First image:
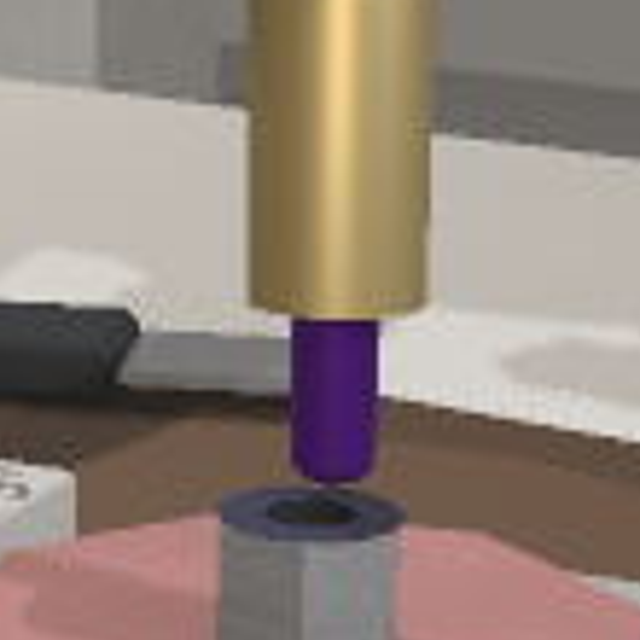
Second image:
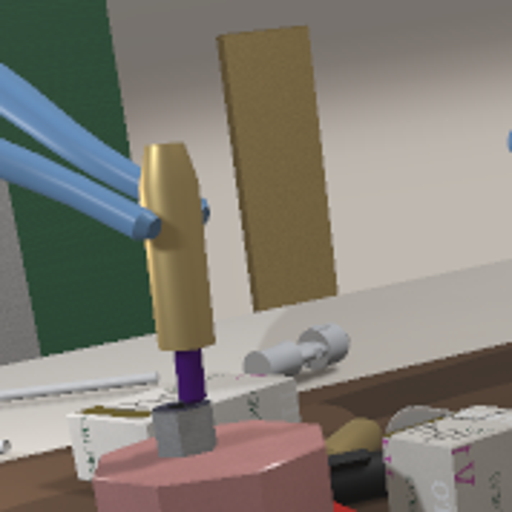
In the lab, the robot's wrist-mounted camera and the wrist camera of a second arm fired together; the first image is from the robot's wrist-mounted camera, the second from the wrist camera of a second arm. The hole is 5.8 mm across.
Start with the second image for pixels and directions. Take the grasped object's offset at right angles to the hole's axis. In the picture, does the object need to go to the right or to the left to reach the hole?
It needs to go to the left.

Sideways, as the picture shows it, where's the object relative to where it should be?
Too far right

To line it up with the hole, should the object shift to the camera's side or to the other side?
the other side

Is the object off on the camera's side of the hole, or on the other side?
the camera's side

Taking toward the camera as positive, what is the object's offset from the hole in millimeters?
3.7 mm

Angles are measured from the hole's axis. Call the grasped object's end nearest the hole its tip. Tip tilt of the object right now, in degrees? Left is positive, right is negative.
+2°
